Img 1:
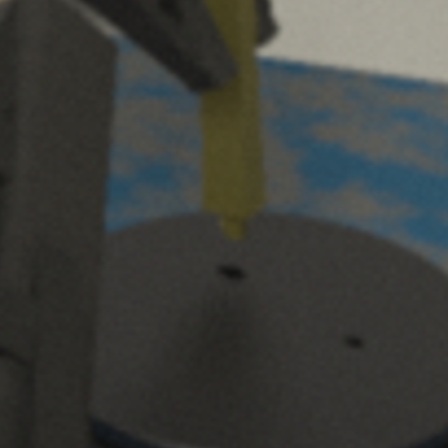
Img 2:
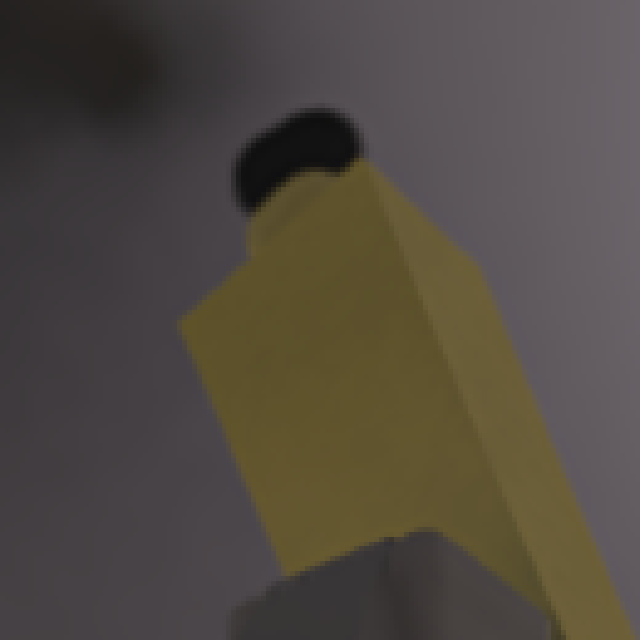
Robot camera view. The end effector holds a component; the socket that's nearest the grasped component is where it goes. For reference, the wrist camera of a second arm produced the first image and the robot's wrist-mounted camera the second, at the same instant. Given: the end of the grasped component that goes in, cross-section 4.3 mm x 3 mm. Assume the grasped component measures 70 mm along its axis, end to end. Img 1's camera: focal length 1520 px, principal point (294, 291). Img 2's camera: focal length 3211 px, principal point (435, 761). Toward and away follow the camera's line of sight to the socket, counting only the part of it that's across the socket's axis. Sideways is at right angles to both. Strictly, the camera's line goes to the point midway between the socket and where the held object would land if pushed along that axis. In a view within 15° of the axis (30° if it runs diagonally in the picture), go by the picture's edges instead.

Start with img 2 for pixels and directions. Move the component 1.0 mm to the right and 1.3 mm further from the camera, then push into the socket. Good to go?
Not yet. Tilt the component's tail end 4 deg to the right and 4 deg nearer to the camera, pivoting on its tip. Twist it 15 deg clockwise, as seen from its tail end. Then make that move, and guide it straight in.
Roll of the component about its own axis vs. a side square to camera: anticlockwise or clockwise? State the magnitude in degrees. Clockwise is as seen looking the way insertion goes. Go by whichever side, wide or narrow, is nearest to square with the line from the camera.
anticlockwise, 22 deg
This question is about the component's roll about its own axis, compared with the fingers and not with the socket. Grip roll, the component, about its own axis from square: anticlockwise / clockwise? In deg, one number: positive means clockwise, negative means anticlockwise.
-1
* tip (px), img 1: (235, 235)
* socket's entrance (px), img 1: (232, 272)
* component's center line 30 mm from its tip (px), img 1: (228, 67)
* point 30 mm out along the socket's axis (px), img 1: (245, 108)
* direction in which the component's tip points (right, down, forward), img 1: [0.02, 0.85, 0.52]
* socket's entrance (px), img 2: (298, 168)
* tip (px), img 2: (299, 220)
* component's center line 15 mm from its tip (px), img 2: (393, 447)
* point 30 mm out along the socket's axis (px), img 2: (535, 546)
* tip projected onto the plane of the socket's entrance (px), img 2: (259, 155)
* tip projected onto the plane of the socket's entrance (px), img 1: (233, 267)
